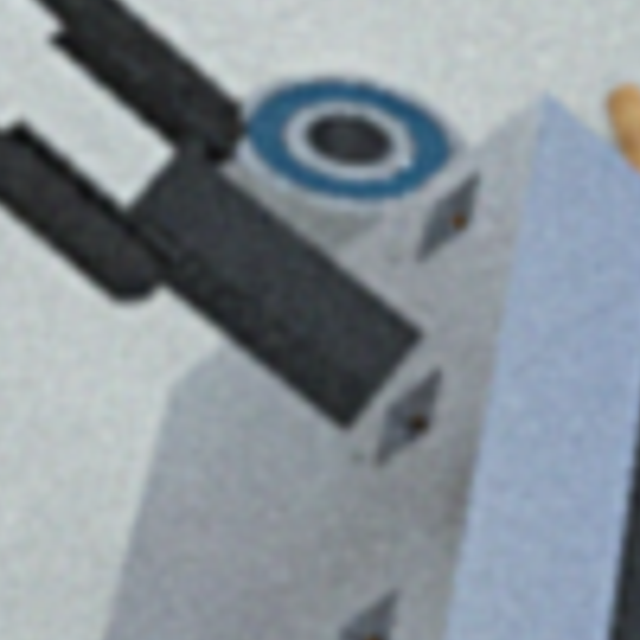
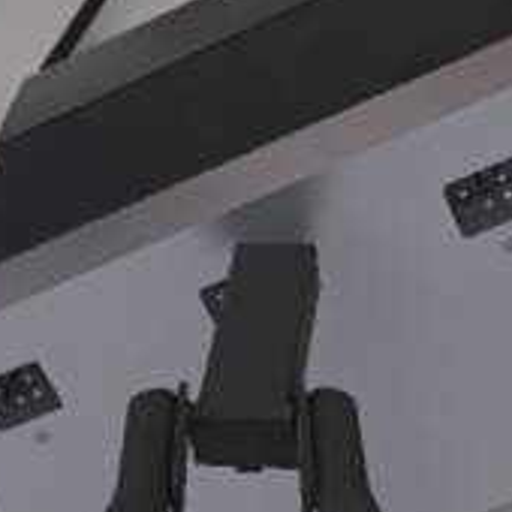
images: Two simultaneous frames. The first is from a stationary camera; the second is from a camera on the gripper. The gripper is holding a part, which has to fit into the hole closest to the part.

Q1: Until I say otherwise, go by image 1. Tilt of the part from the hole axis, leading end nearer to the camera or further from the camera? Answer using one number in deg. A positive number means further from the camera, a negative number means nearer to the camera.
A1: -20

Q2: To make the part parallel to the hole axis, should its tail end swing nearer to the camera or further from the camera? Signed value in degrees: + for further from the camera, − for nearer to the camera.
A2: -20

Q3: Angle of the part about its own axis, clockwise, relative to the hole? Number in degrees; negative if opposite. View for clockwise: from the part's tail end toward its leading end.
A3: +20

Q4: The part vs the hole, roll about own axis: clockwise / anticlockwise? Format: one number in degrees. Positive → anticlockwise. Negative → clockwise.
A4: -20

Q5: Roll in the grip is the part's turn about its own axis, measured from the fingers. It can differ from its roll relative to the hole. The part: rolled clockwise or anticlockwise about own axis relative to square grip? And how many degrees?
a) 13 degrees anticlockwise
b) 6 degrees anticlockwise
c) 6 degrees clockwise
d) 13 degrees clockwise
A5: b

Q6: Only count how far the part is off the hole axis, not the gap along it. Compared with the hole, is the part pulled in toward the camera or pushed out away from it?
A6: Pulled in

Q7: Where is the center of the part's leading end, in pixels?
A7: (386, 384)

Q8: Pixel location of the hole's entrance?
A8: (407, 418)

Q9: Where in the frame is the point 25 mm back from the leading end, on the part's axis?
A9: (171, 212)

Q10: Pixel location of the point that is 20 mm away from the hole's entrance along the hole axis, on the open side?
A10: (252, 285)

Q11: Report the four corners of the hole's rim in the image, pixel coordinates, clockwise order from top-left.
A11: (385, 408), (443, 364), (430, 428), (371, 473)

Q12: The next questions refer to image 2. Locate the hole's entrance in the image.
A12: (245, 301)

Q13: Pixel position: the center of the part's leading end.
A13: (278, 265)

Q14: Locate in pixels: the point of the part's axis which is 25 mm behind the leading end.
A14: (246, 420)

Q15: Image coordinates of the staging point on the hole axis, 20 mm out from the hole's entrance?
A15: (246, 376)

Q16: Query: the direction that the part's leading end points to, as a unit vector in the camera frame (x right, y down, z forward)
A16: [0.14, -0.72, 0.68]

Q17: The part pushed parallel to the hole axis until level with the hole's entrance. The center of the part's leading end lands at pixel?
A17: (276, 242)

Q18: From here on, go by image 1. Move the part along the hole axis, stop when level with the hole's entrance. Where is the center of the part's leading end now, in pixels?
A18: (441, 431)
